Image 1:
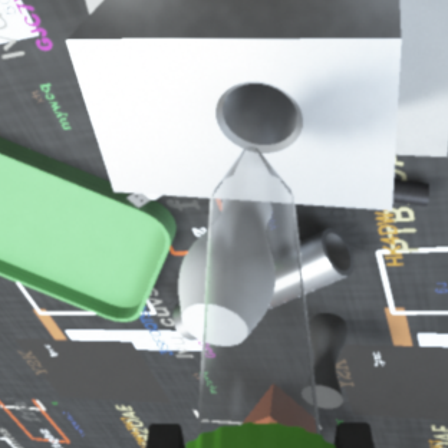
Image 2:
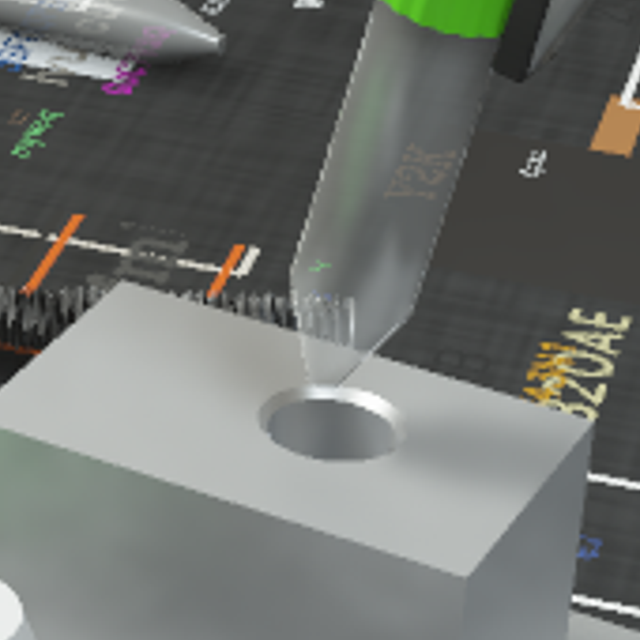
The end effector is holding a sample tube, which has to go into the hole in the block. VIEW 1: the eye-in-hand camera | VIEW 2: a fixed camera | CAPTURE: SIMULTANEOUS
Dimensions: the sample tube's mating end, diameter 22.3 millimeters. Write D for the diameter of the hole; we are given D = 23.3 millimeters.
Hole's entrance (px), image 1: [258, 118]
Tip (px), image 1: [250, 153]
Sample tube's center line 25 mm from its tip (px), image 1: [252, 217]
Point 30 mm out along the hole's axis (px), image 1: [238, 186]
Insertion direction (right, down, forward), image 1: [0.22, -0.58, 0.79]
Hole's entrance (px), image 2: [332, 422]
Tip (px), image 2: [322, 380]
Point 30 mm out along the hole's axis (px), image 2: [346, 276]
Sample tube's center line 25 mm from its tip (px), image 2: [358, 268]
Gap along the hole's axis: 11.0 mm
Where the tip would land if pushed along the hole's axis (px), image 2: [317, 433]
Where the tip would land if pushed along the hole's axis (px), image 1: [257, 131]
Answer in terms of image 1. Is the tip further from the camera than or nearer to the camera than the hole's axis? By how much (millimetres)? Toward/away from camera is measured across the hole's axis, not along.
4.8 mm further
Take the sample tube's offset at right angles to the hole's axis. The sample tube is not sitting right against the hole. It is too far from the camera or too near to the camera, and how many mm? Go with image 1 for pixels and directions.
Too far from the camera, by 4.8 mm.
